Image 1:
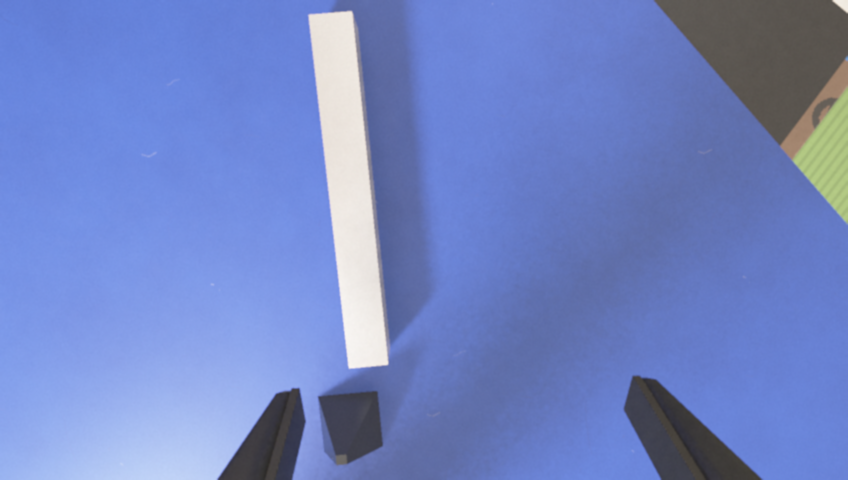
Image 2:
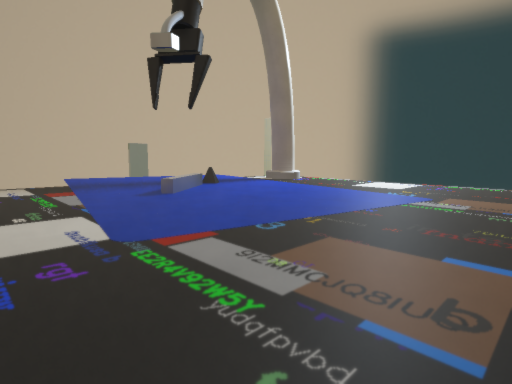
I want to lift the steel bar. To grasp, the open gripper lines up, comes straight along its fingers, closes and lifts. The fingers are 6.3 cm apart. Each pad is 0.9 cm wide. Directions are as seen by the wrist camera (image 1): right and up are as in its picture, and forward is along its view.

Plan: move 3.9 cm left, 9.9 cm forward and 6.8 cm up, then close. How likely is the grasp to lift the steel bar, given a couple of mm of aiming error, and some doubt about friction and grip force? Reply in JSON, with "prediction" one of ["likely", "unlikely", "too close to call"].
{"prediction": "unlikely"}

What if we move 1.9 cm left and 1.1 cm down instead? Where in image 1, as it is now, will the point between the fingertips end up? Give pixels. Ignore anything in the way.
[370, 455]

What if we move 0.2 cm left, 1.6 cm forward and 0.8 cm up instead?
[450, 339]
